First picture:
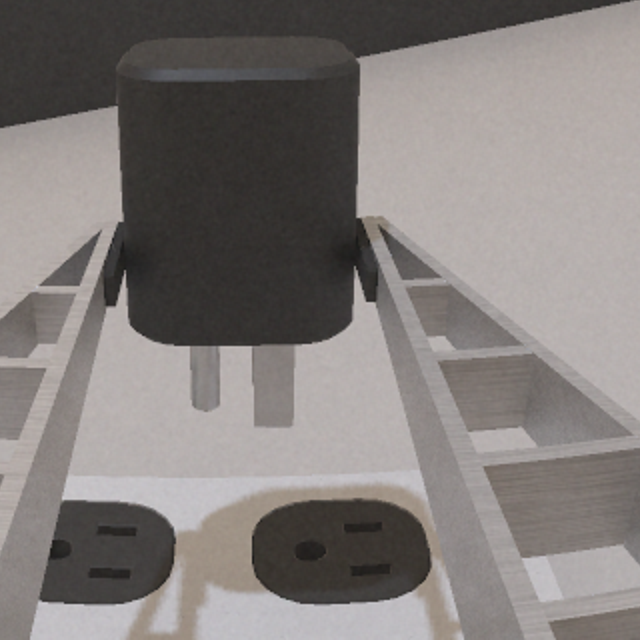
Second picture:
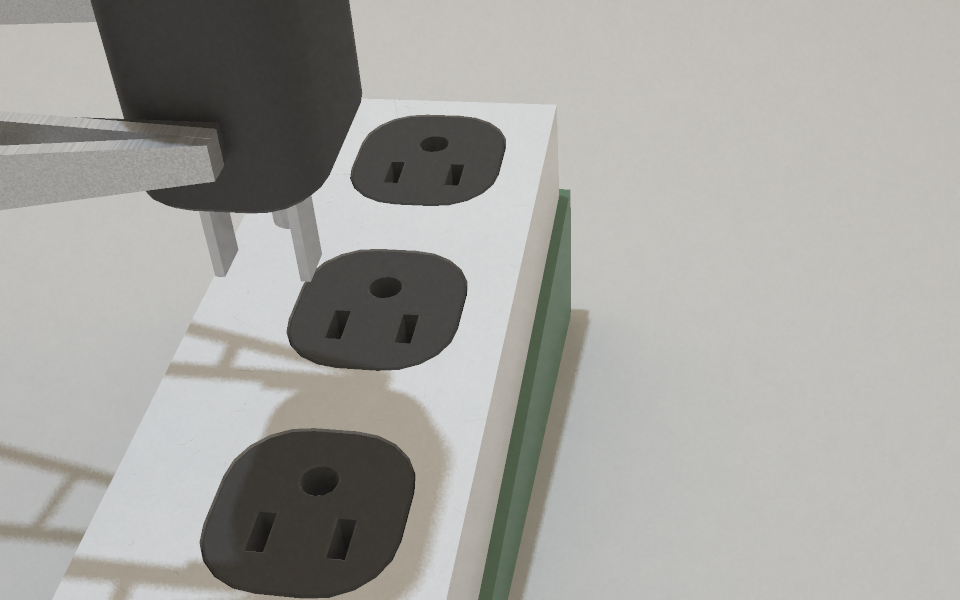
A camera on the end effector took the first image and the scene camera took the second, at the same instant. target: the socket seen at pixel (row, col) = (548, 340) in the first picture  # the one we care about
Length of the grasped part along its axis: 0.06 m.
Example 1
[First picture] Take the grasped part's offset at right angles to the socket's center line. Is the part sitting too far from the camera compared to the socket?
No
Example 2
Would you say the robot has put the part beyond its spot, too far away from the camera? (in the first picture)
No
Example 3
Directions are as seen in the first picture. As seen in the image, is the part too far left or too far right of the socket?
Too far left
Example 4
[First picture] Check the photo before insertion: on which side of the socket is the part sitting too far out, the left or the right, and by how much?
The left, 18.1 mm
